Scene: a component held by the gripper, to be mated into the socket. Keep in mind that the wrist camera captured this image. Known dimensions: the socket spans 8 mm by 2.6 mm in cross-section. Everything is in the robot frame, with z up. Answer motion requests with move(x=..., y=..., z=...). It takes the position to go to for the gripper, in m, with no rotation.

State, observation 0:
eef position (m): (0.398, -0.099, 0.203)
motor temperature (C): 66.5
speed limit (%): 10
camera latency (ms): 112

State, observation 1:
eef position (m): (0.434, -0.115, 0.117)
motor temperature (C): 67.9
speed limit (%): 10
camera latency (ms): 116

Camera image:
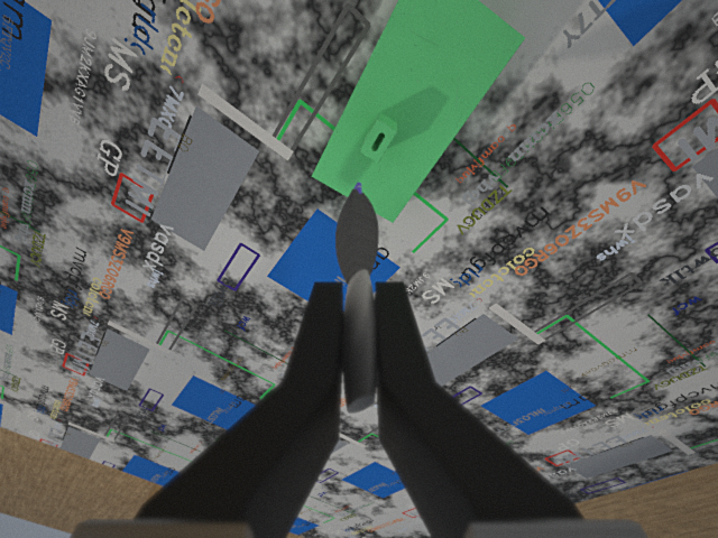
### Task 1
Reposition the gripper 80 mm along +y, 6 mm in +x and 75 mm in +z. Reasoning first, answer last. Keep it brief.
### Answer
Now at (0.434, -0.115, 0.117)
Move by (0.006, 0.080, 0.075)
x: 0.434 + 0.006 = 0.440
y: -0.115 + 0.080 = -0.035
z: 0.117 + 0.075 = 0.192
Answer: move(x=0.440, y=-0.035, z=0.192)
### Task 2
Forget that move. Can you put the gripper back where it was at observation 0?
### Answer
move(x=0.398, y=-0.099, z=0.203)
